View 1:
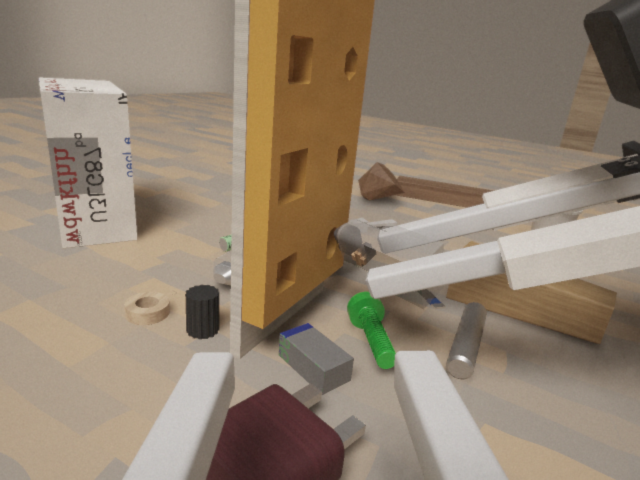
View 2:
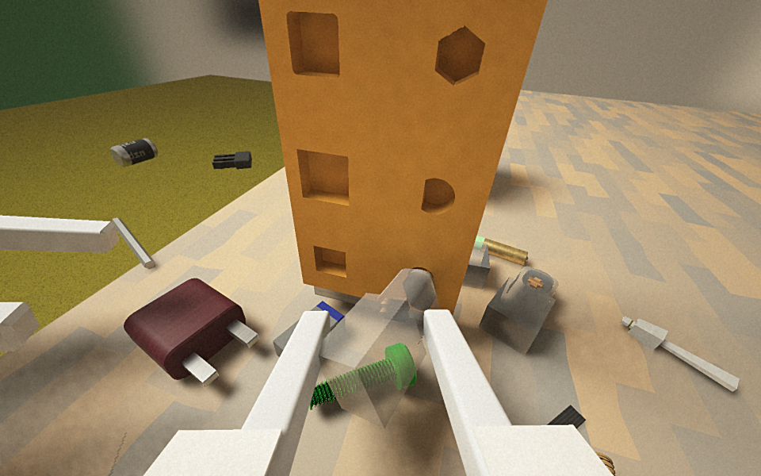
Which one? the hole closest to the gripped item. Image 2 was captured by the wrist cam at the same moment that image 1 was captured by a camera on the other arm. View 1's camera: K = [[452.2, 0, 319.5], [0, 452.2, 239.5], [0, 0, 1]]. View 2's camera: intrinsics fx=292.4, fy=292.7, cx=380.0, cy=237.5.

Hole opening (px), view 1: x=331, y=243
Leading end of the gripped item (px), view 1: x=338, y=234
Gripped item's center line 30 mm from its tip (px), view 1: x=382, y=254
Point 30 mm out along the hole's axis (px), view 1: x=384, y=258
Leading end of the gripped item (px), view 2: x=427, y=279
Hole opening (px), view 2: x=419, y=281
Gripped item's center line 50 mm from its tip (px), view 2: x=364, y=367
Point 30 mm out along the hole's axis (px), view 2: x=407, y=335
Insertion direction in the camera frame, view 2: [0.26, -0.57, 0.78]
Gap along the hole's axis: 1.5 mm
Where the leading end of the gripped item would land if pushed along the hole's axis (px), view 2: x=428, y=276
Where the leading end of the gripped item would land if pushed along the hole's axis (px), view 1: x=335, y=234
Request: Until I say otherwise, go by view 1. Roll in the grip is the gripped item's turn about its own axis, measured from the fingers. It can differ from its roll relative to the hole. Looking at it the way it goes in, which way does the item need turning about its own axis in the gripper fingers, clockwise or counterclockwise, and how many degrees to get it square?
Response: 22° clockwise
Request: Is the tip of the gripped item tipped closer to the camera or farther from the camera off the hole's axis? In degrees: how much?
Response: Farther, 16 degrees
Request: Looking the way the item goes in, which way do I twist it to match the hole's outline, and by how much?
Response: Clockwise, 25°
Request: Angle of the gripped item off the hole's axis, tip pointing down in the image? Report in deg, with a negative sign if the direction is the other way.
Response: -7
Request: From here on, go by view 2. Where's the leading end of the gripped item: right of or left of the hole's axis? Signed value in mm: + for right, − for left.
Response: +3.4
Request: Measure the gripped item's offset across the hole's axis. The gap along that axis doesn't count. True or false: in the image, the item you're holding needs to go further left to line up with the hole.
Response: True
